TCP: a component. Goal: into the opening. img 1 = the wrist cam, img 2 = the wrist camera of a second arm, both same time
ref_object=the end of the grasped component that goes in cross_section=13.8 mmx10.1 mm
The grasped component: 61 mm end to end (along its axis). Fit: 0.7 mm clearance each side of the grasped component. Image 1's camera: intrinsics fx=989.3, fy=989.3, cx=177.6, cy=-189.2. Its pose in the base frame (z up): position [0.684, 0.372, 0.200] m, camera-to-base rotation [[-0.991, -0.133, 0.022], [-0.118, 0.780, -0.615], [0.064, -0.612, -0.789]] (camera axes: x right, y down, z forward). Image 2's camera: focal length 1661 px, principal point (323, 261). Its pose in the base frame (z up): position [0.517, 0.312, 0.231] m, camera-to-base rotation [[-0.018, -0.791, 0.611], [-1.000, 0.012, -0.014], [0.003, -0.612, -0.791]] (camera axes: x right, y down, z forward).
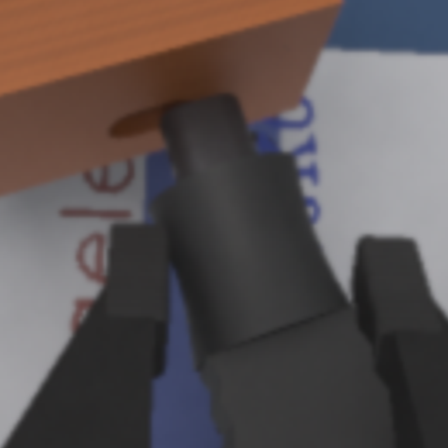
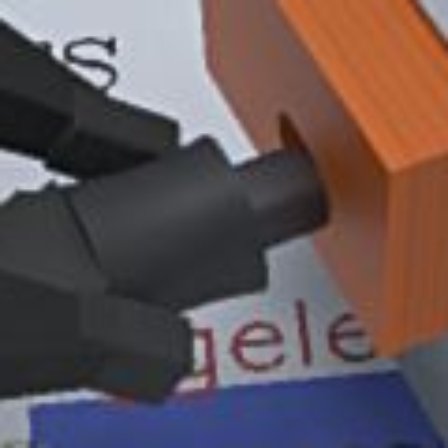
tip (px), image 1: (197, 109)
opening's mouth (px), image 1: (152, 119)
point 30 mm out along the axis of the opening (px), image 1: (210, 309)
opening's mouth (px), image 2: (298, 156)
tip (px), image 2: (311, 184)
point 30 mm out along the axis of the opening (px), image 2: (115, 222)
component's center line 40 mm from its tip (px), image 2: (59, 276)
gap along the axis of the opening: 1.3 mm
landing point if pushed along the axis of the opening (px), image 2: (319, 181)
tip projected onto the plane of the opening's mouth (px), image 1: (195, 102)
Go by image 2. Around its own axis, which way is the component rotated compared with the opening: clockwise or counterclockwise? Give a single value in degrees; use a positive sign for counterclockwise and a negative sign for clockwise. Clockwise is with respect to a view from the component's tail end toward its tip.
0
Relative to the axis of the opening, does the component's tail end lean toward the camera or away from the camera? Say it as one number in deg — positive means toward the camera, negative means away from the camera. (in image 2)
0
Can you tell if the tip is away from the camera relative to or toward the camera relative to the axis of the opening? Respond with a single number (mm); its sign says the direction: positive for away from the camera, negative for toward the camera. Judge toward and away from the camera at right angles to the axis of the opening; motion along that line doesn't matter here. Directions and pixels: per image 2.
-6.1
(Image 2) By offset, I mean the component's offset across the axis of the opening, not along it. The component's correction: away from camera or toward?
Away from the camera.
